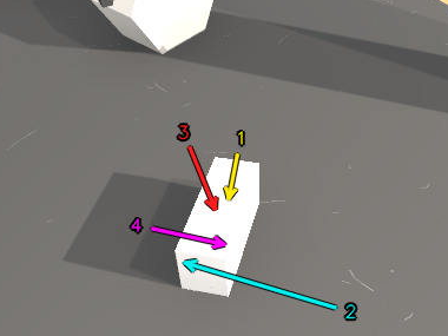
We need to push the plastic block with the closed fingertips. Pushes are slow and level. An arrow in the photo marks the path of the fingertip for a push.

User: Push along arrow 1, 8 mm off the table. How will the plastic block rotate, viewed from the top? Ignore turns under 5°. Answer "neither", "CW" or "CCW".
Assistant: neither
